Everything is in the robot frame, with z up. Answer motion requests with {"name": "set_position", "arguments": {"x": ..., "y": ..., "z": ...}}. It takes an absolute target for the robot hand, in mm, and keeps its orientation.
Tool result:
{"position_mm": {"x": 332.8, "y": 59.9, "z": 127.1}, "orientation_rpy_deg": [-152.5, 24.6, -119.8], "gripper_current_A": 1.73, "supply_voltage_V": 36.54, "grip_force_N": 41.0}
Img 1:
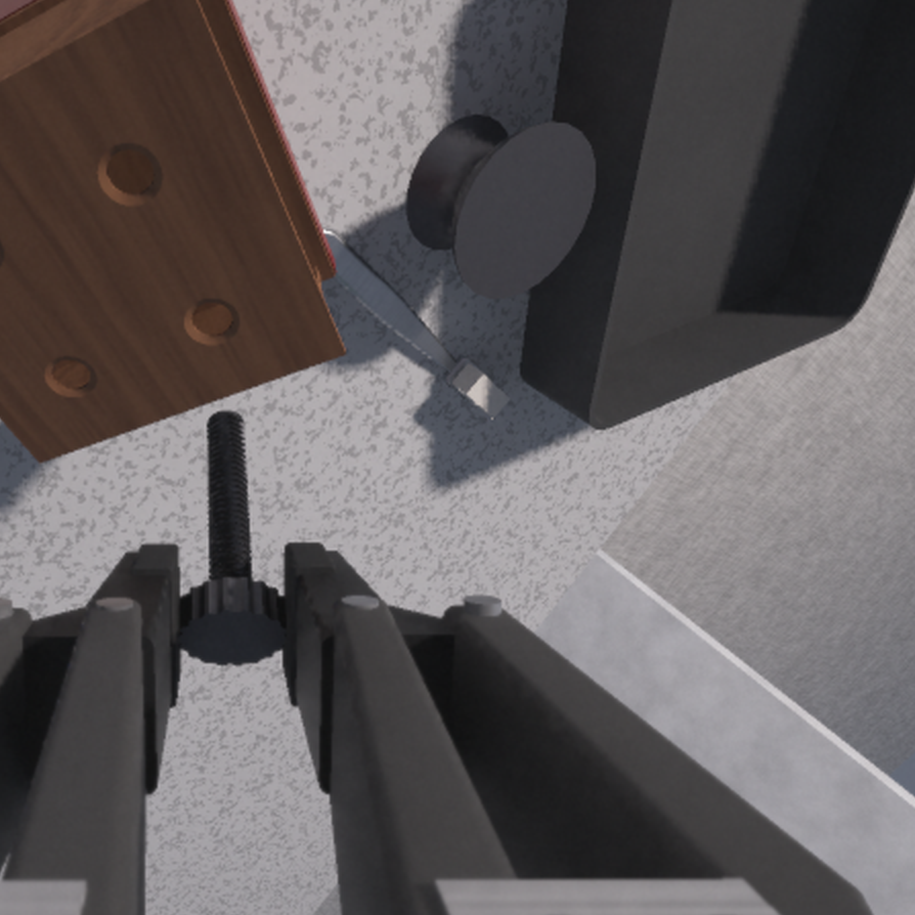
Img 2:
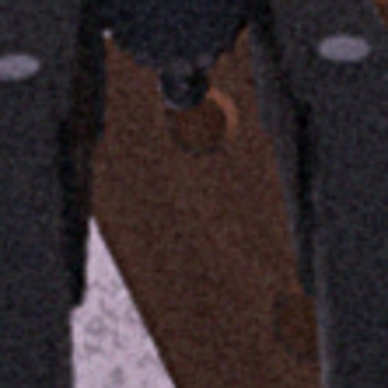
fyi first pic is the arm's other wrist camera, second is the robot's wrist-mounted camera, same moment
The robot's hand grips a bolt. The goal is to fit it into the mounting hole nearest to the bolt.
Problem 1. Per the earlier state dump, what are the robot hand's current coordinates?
{"x": 332.8, "y": 59.9, "z": 127.1}
